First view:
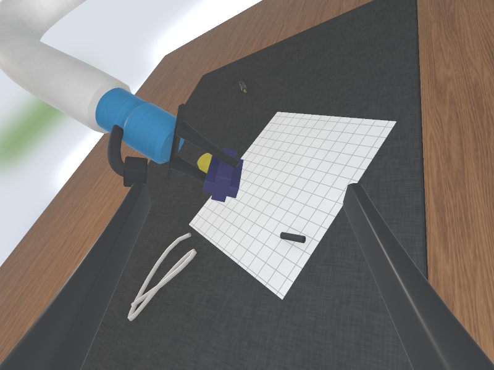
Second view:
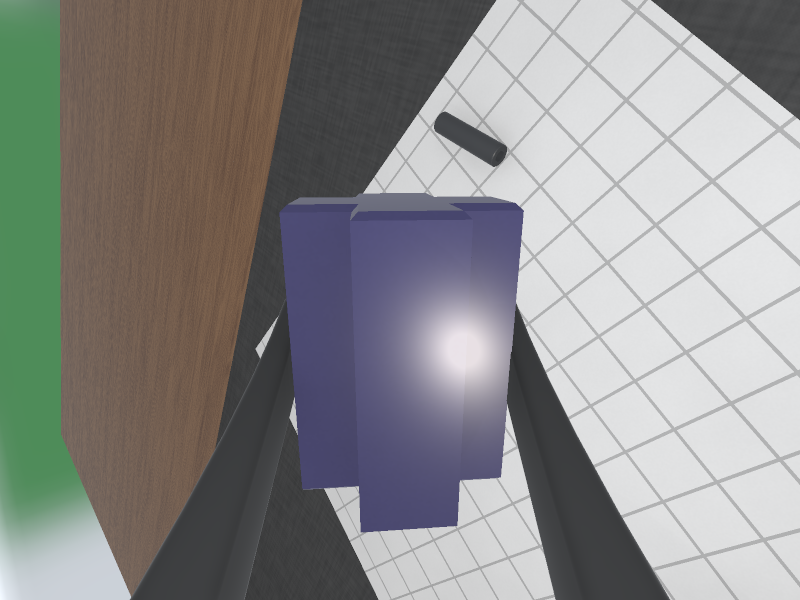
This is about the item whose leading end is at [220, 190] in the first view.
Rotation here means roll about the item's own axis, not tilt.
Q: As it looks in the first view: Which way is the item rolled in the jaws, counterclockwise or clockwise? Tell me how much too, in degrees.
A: Counterclockwise, 5°
